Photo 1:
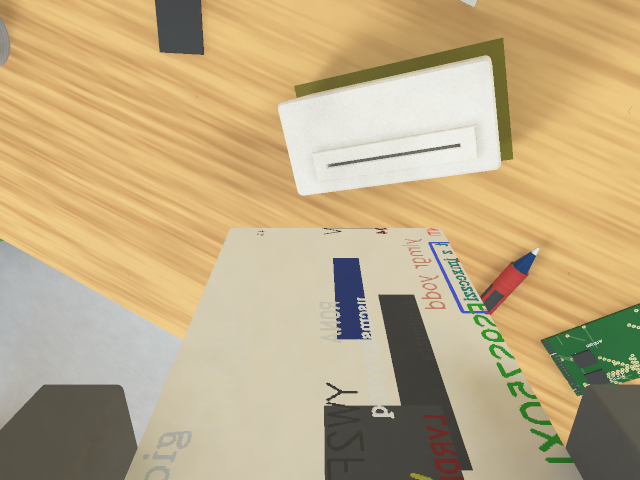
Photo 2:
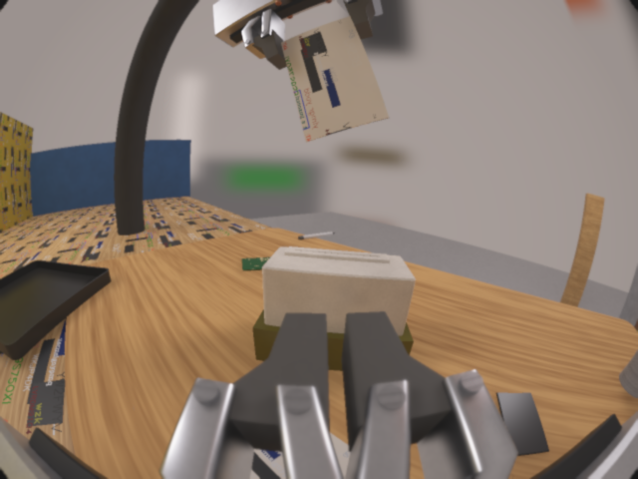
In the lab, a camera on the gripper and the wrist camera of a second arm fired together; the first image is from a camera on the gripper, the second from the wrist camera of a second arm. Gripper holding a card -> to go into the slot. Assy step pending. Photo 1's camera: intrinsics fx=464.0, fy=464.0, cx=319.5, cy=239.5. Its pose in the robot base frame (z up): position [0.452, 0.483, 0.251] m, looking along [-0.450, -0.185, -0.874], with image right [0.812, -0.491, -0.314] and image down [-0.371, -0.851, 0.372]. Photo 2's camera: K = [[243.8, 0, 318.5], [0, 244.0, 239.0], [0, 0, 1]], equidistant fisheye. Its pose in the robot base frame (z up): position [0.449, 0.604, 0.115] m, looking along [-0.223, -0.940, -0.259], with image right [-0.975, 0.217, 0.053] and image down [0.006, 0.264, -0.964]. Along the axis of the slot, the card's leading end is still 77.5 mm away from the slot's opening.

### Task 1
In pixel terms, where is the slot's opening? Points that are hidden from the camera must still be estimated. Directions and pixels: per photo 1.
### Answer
[390, 156]

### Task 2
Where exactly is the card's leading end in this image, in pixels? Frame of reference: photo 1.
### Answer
[335, 229]

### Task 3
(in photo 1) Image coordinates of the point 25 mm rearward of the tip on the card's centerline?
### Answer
[339, 279]

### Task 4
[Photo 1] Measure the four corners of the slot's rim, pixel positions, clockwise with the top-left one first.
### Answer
[329, 164], [457, 144], [457, 147], [330, 167]

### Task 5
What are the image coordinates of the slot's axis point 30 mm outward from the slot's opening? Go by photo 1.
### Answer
[374, 174]

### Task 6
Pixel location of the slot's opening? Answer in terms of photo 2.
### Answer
[337, 253]

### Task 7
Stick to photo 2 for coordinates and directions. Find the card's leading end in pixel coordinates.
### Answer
[346, 129]

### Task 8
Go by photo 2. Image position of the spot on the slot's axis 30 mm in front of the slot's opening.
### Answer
[340, 206]

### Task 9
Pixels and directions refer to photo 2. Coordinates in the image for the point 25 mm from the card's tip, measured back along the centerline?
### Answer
[336, 94]

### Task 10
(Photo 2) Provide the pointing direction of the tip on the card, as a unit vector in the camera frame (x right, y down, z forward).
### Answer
[0.23, 0.97, 0.11]

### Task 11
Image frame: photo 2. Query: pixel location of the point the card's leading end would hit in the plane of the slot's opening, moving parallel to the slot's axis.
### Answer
[338, 252]

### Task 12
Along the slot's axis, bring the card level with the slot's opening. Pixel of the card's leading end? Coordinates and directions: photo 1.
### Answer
[390, 161]

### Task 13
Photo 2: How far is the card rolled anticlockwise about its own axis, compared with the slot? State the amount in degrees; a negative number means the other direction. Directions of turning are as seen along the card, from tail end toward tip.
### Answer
-13

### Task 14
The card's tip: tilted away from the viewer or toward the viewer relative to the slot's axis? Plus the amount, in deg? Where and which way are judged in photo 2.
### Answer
7° toward

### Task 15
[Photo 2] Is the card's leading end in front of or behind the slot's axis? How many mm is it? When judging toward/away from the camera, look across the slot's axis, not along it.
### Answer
2.2 mm behind

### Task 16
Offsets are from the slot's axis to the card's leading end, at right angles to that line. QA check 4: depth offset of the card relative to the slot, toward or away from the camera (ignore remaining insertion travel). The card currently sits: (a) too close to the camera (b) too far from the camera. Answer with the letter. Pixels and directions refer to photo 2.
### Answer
b
